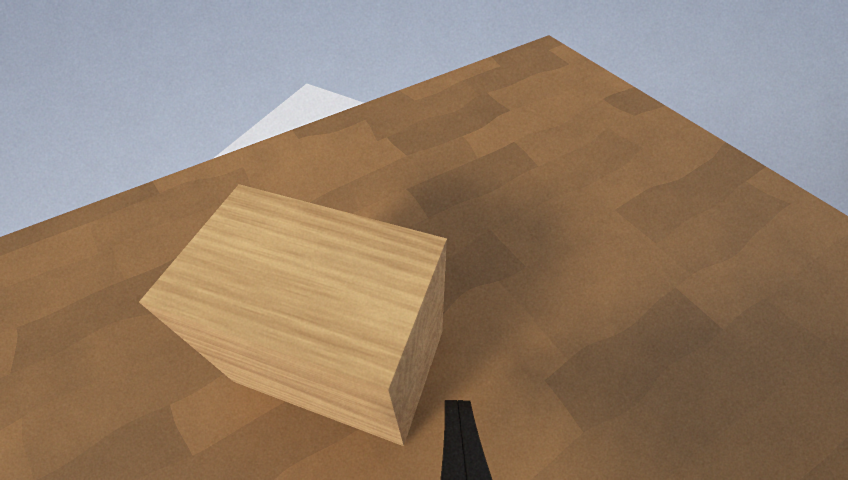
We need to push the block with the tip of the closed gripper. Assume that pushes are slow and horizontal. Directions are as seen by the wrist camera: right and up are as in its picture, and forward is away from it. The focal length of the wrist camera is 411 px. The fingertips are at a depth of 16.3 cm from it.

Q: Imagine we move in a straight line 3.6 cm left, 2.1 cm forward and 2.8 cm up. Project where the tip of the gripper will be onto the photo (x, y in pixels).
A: (373, 325)

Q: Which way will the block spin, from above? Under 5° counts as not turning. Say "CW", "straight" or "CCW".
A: CCW
